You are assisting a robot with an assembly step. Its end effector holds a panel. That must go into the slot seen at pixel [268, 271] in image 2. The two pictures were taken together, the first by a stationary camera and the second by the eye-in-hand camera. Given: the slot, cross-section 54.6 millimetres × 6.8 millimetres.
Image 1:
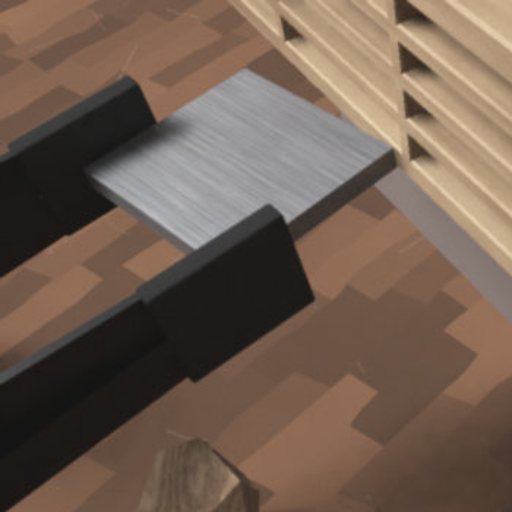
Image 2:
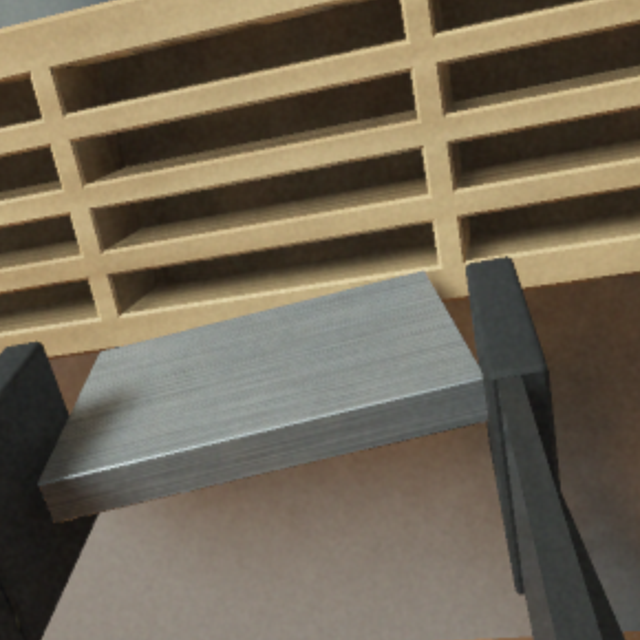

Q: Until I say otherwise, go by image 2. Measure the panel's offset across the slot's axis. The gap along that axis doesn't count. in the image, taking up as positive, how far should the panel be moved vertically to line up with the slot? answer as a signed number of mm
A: +7.7 mm
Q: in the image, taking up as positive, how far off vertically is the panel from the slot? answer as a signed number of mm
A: -7.7 mm
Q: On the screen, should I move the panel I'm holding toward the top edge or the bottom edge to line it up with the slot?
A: top
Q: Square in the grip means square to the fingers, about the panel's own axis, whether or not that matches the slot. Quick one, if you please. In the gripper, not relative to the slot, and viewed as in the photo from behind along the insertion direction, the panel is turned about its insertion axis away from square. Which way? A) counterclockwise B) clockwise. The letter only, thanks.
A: A
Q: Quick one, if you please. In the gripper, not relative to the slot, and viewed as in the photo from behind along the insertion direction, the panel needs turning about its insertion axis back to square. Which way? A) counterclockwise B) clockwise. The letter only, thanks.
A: B
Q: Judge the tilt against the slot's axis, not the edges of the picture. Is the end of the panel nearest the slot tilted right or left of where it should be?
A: left
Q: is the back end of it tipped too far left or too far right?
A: right
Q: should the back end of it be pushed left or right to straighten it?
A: left
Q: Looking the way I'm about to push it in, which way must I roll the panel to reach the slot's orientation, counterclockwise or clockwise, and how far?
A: Clockwise, 2°.
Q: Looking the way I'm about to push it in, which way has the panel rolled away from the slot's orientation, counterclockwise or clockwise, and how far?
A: Counterclockwise, 2°.
